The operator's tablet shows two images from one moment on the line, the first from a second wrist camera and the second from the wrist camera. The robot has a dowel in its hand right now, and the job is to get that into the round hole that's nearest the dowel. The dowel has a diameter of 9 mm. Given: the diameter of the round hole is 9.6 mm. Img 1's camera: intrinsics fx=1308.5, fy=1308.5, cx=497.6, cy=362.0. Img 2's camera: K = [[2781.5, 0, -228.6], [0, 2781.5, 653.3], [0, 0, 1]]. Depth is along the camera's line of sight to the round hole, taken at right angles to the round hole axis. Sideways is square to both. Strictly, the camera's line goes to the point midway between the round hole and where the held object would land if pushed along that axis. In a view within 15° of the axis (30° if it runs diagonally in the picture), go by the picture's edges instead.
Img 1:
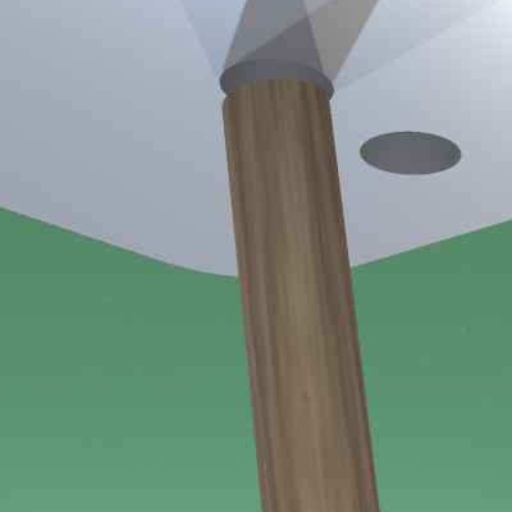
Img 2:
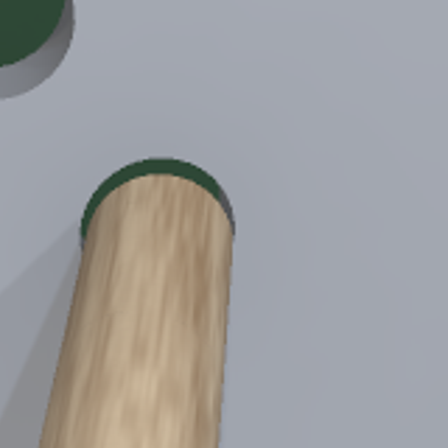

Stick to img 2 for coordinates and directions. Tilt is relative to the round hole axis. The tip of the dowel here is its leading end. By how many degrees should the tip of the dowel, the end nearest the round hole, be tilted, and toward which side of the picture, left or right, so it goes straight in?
8° to the left
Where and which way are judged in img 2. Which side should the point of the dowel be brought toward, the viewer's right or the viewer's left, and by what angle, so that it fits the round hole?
The viewer's left, 8°
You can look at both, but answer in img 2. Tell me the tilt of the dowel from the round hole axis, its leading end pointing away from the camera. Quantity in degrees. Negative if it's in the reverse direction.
+3
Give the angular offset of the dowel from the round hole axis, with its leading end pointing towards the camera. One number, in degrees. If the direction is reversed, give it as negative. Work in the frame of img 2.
-3
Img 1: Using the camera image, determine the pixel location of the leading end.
[276, 105]
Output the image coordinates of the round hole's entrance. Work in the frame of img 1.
[276, 87]
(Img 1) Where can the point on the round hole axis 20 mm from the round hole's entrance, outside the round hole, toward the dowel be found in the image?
[265, 310]
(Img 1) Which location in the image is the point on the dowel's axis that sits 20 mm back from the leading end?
[300, 329]
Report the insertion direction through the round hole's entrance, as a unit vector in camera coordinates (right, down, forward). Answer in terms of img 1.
[0.00, -0.96, 0.28]
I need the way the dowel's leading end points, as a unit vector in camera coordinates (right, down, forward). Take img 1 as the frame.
[-0.14, -0.95, 0.26]
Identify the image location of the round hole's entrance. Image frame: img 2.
[157, 233]
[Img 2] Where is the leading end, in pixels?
[159, 245]
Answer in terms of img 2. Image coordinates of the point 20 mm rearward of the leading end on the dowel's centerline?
[142, 354]
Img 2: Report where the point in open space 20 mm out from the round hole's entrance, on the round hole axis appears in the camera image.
[193, 344]
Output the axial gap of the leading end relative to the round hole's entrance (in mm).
1.8
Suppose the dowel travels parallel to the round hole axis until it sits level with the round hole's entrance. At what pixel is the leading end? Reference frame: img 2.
[156, 236]
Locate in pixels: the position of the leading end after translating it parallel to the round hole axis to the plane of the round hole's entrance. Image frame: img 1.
[277, 85]
